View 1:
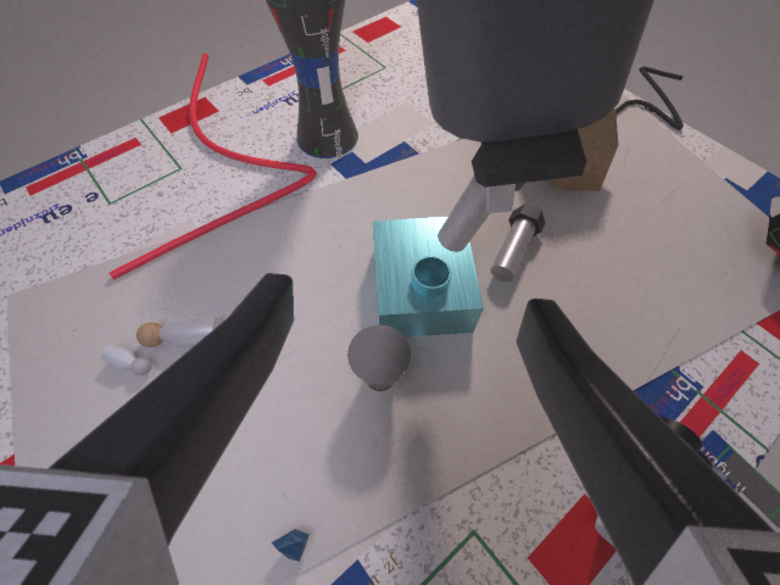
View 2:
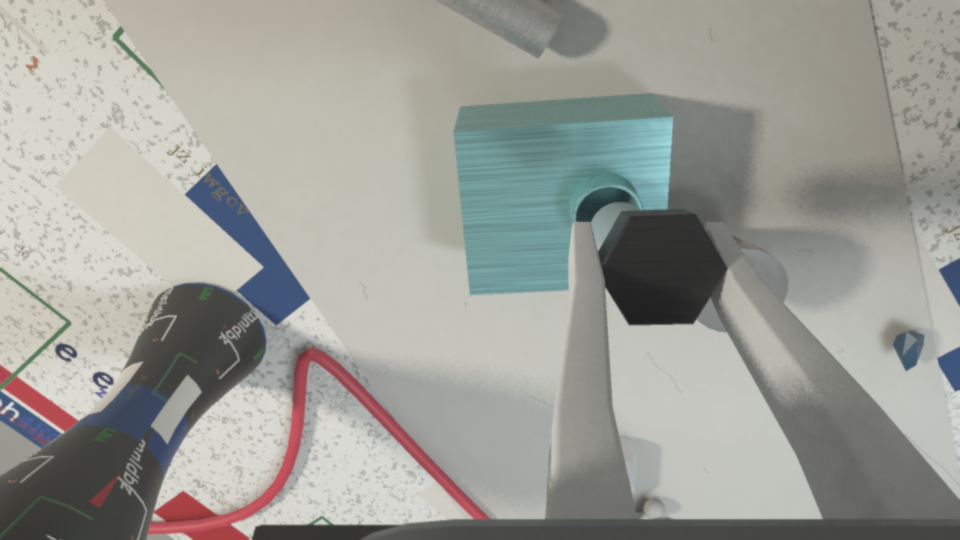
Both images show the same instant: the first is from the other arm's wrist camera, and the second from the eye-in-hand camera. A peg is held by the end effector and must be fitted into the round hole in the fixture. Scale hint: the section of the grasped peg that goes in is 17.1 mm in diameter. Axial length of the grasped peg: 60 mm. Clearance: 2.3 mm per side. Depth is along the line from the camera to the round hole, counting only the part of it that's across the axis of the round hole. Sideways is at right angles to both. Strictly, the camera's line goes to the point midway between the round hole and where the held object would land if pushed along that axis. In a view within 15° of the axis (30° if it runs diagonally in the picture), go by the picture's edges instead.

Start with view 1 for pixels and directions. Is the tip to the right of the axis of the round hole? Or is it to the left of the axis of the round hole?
Right

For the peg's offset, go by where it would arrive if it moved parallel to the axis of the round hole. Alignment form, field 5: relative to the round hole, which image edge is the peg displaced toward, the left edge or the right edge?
Right edge
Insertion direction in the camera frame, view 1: [0.00, 0.50, 0.87]
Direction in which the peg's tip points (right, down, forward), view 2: [0.07, -0.19, 0.98]

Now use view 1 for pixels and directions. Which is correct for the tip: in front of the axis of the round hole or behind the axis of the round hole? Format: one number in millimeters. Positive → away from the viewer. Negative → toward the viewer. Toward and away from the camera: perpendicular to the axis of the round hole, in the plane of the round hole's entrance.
3.5
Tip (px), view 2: [618, 231]
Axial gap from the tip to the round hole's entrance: 30.6 mm
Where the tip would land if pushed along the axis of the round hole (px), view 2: [604, 193]
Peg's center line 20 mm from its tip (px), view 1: [467, 216]
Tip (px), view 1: [451, 239]
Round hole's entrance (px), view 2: [607, 217]
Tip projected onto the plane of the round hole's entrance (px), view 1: [445, 269]

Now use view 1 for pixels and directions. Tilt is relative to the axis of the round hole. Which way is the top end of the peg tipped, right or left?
It's tipped right.

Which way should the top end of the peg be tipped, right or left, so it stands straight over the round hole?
It should be tipped left.
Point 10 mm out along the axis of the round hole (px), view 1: [433, 262]
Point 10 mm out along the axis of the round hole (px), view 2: [611, 229]
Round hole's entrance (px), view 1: [431, 271]
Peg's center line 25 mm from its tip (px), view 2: [633, 244]

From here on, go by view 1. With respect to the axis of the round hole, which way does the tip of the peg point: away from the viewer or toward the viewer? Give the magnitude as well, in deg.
Toward, 5.4 degrees

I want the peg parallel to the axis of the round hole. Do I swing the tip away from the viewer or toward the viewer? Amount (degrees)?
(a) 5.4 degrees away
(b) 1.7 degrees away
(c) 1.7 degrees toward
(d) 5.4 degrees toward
a
